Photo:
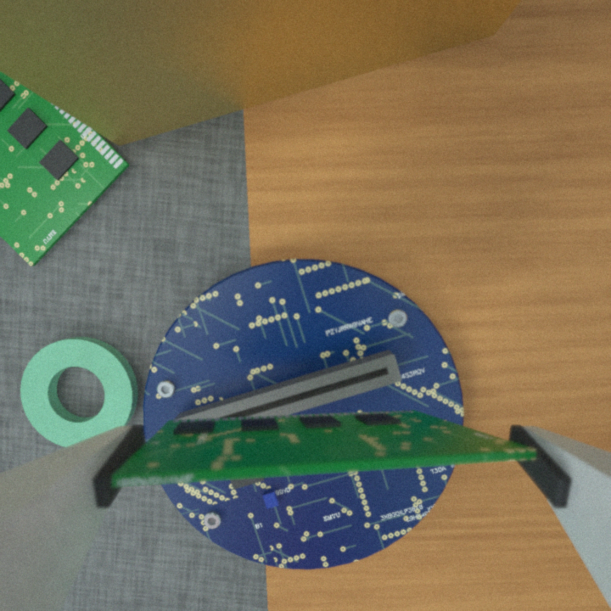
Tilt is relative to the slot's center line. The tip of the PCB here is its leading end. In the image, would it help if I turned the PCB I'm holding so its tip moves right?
Yes
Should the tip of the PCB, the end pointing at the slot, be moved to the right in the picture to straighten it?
Yes
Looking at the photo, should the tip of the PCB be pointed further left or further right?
It should be pointed further right.
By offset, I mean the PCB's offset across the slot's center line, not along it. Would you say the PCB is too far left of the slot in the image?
No
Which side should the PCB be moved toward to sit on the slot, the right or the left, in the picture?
left
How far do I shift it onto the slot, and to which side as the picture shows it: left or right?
4 mm to the left
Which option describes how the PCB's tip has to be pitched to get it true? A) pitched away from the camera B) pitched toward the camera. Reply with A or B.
B
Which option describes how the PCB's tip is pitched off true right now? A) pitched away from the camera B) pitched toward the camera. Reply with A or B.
A
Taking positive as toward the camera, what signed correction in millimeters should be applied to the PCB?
-2 mm
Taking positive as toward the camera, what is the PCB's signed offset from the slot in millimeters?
+2 mm
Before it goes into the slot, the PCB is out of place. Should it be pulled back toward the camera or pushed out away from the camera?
Pushed out
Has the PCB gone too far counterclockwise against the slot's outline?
No
